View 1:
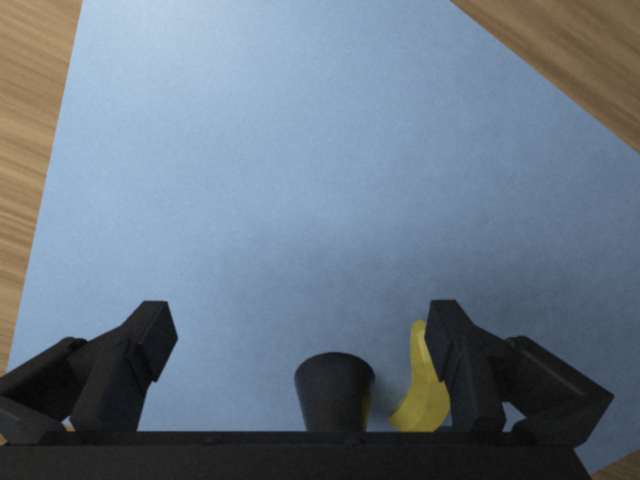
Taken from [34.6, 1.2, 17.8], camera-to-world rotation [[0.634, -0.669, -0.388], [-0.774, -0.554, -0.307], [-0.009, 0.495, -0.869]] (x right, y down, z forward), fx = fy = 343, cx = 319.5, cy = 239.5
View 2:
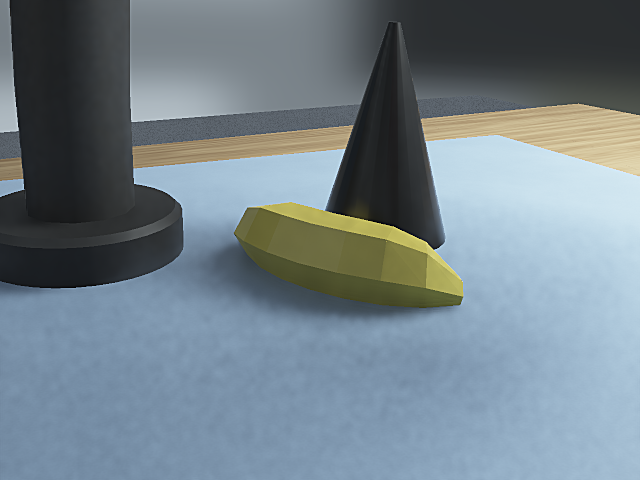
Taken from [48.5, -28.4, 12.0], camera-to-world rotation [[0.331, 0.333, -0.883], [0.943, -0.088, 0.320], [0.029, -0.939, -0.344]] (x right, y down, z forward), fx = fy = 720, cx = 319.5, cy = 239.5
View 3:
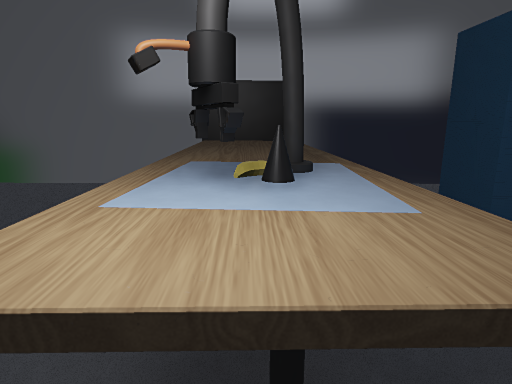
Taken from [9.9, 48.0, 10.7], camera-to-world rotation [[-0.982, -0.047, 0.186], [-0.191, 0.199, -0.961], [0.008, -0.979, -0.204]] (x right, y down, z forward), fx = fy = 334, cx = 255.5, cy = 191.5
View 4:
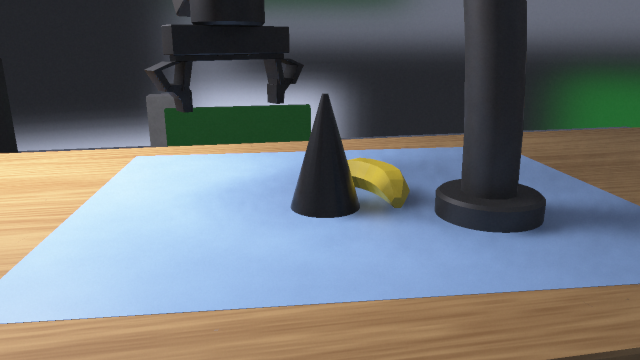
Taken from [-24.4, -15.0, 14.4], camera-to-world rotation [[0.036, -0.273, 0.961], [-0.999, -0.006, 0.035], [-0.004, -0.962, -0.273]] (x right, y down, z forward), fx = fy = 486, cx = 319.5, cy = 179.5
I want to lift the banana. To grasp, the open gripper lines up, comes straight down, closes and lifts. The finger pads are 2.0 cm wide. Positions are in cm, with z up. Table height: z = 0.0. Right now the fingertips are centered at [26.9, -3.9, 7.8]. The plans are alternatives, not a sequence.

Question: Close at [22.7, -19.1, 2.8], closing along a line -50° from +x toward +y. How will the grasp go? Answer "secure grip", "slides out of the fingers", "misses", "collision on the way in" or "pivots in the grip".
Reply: collision on the way in

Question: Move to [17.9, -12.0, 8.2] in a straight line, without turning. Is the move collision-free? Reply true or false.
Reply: true

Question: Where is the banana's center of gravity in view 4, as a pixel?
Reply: [373, 178]
